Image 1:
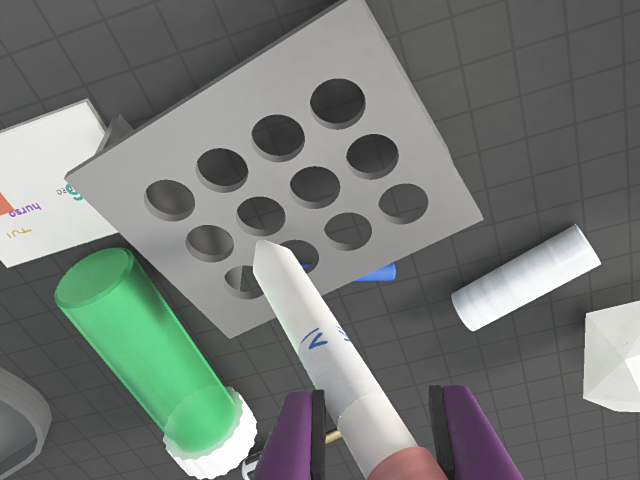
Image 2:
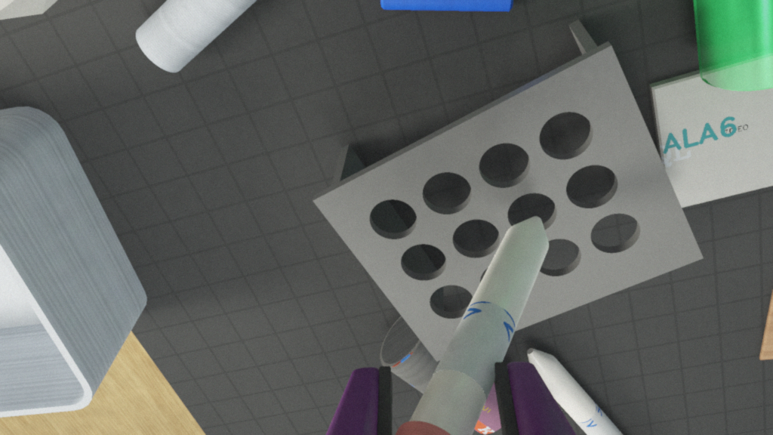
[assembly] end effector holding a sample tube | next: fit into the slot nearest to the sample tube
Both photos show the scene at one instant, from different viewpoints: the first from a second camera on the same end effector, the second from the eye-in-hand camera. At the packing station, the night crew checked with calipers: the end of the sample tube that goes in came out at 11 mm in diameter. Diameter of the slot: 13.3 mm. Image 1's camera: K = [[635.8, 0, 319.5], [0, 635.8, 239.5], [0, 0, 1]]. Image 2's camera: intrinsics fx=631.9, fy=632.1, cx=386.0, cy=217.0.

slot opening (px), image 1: [260, 217]
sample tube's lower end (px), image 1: [261, 243]
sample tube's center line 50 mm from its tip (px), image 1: [340, 376]
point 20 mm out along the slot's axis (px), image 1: [256, 265]
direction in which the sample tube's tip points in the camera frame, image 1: [-0.39, -0.53, 0.75]
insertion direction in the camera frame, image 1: [-0.03, -0.62, 0.79]
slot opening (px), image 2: [532, 213]
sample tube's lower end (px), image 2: [536, 220]
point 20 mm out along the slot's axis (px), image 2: [543, 257]
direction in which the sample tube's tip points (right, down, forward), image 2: [0.42, -0.53, 0.74]
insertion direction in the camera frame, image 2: [0.06, -0.54, 0.84]
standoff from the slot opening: 7.9 mm
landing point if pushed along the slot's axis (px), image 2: [532, 204]
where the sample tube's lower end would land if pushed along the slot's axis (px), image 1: [262, 225]
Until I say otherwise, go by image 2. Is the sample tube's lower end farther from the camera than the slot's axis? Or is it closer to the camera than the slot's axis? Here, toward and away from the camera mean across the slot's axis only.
closer
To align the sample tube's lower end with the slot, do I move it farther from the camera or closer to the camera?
farther
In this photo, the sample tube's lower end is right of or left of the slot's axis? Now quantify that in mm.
right, 0.7 mm
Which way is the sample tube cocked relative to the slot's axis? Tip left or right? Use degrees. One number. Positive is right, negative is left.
+21
